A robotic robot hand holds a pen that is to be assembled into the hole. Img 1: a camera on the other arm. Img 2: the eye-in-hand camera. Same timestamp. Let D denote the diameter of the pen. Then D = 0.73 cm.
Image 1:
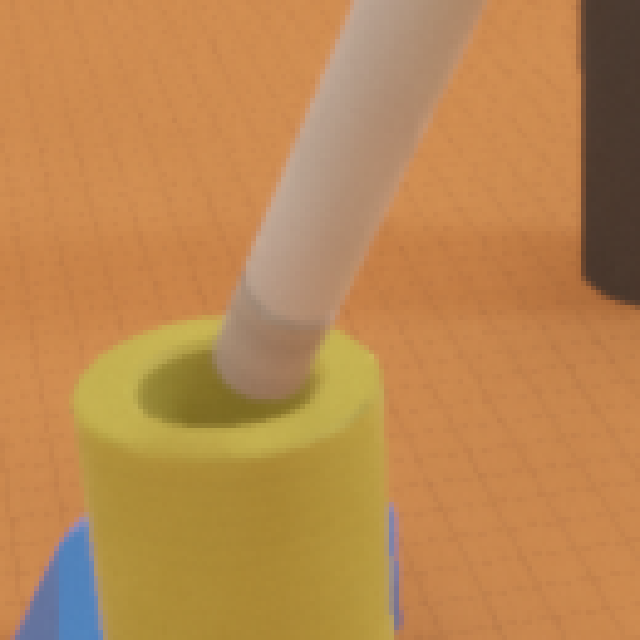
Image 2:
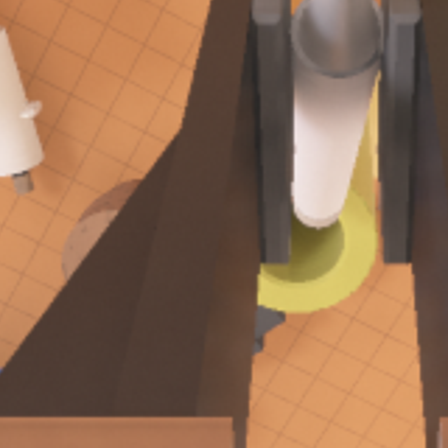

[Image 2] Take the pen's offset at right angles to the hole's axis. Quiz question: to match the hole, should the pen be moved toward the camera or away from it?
Away from it
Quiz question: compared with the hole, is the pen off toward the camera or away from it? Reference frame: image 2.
Toward it
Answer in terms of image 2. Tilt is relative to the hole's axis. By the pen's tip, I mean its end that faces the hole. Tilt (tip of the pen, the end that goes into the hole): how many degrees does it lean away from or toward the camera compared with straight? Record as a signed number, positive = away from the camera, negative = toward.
32.5°
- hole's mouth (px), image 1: (226, 380)
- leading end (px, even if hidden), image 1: (257, 366)
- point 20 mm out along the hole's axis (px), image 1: (205, 145)
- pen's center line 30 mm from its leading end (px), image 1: (377, 95)
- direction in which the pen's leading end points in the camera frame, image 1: [-0.27, 0.46, 0.85]
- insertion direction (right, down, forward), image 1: [0.06, 0.82, 0.57]
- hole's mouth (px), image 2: (296, 241)
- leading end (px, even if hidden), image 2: (318, 203)
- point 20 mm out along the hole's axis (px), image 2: (292, 306)
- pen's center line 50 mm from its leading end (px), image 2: (326, 135)
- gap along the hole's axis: 6 mm
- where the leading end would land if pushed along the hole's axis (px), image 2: (318, 188)
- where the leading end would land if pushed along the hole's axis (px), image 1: (262, 432)
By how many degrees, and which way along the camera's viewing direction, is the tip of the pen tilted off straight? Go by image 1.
28.2° away from the camera
